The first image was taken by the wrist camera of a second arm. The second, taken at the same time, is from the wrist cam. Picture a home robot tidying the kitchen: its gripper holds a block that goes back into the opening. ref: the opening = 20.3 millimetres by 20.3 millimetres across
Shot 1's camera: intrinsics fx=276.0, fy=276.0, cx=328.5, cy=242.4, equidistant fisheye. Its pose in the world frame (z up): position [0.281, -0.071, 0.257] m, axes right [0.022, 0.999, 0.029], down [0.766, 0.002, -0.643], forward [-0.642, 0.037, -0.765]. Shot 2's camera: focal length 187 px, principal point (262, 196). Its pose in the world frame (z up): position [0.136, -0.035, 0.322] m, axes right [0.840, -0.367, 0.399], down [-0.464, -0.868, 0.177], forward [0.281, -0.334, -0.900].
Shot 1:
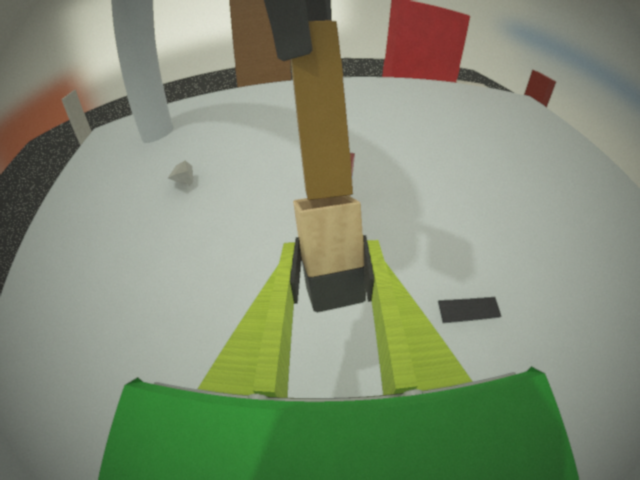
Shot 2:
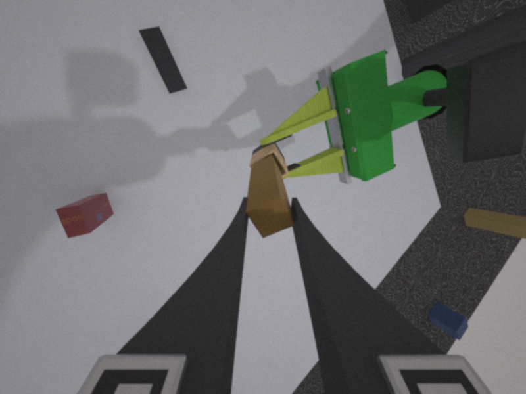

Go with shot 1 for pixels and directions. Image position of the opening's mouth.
(324, 200)
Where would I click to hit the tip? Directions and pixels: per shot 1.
(327, 193)
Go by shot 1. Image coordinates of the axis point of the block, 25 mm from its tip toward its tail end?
(321, 133)
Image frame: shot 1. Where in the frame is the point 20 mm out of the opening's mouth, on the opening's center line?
(319, 153)
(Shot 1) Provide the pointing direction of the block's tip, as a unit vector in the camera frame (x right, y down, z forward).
[0.09, 0.92, 0.39]
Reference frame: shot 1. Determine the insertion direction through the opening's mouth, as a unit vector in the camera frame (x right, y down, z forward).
[0.10, 0.93, 0.36]
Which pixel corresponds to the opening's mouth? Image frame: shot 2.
(269, 169)
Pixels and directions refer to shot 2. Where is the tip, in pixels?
(266, 169)
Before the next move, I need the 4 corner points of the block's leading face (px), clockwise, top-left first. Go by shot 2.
(252, 165), (271, 155), (280, 173), (262, 182)
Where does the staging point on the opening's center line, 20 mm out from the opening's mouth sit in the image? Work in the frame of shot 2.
(269, 179)
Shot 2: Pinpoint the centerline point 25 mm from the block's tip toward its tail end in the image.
(267, 181)
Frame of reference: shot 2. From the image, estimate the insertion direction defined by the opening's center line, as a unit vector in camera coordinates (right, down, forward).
[0.02, -0.48, 0.88]
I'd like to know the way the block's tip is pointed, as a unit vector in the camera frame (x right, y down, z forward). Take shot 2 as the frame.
[-0.01, -0.46, 0.89]
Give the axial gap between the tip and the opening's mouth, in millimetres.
2.8
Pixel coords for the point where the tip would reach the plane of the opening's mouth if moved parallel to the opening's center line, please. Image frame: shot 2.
(266, 168)
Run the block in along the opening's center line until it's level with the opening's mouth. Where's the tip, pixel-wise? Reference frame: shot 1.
(328, 199)
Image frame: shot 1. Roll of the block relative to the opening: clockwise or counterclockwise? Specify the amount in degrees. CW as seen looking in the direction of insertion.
5° clockwise
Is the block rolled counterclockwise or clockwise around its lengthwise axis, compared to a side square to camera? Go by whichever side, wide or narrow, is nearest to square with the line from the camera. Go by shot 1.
counterclockwise
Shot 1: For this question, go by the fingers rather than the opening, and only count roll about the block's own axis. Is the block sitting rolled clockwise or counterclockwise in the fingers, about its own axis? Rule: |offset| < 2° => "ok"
counterclockwise
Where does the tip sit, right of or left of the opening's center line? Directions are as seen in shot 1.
right
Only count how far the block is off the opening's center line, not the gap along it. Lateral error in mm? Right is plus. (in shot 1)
1.7 mm
